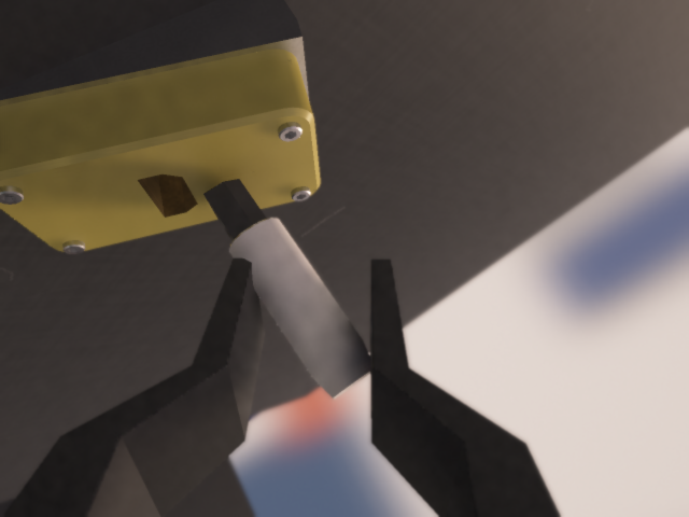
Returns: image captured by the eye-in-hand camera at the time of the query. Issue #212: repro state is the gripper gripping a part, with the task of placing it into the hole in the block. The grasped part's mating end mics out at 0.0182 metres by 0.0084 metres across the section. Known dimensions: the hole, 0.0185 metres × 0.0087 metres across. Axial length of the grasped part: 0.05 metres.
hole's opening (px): (171, 195)
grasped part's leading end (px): (227, 199)
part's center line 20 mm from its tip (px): (275, 269)
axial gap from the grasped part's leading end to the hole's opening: 3.0 mm
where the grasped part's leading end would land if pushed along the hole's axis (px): (225, 188)
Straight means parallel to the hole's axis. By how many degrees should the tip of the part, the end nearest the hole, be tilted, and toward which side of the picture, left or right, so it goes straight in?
21° to the right
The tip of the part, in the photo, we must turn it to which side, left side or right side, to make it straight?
right
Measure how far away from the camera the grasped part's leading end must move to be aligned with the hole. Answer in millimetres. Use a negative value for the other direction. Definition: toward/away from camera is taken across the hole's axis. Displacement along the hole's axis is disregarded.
-0.3
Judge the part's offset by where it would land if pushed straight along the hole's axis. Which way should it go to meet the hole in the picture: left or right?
Left
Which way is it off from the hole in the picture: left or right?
Right
